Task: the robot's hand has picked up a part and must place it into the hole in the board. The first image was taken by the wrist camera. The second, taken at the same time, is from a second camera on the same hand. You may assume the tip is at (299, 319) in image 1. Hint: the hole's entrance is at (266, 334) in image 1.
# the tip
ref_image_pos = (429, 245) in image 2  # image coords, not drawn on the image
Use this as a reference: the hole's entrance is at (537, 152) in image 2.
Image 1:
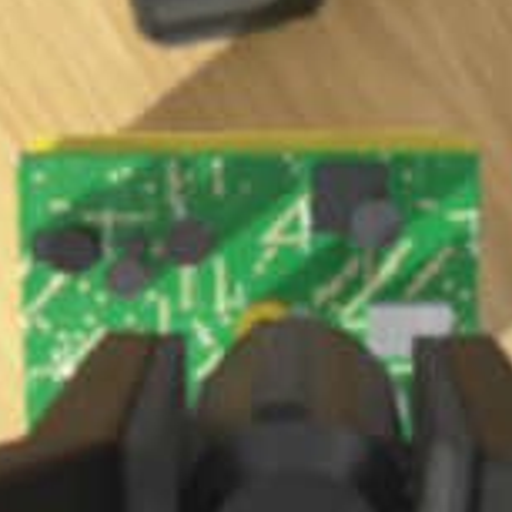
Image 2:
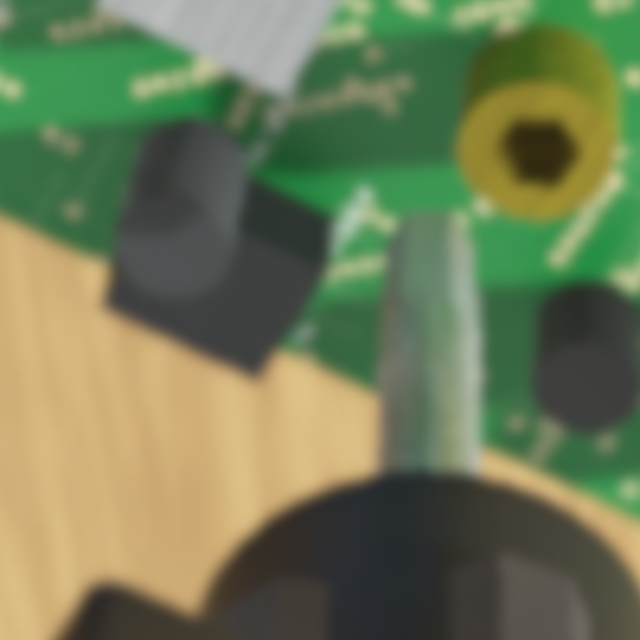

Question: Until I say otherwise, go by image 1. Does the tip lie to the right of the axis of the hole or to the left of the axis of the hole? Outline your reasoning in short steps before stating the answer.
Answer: Tip at (299, 319), hole at (266, 334)
Gap along the axis ≈ 8.9 mm
Pushed straight in, it lands at (299, 311)
Its miss has a component of 33.2 px to the right
Scale that way ≈ 7.41 px/mm
Offset = 33.2 / 7.41 = 4.5 mm
=> right
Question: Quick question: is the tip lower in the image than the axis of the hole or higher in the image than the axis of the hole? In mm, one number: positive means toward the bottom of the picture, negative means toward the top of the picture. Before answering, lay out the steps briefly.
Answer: Tip at (299, 319), hole at (266, 334)
Gap along the axis ≈ 8.9 mm
Pushed straight in, it lands at (299, 311)
Its miss has a component of 22.6 px toward the top of the picture
Scale that way ≈ 7.35 px/mm
Offset = 22.6 / 7.35 = 3.1 mm
=> -3.1
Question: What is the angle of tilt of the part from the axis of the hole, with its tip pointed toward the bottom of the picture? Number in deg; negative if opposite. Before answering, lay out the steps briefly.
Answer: Tip at (299, 319)
50 mm back along its center line: (297, 444)
If it were straight, that would be at (297, 387)
The difference has a component of 57.6 px toward the bottom of the picture
At about 10.26 px/mm, that's 57.6 / 10.26 = 5.6 mm
Its tail end leans asin(5.6 / 50) = 6° that way, so its tip points toward the top of the picture
=> -6
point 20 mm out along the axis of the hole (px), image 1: (262, 356)
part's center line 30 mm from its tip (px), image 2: (426, 562)
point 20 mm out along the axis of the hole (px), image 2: (525, 363)
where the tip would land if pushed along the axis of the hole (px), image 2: (438, 157)
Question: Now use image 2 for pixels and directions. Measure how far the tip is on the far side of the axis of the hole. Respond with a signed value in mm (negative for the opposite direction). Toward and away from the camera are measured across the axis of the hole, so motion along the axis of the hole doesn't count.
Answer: 0.8
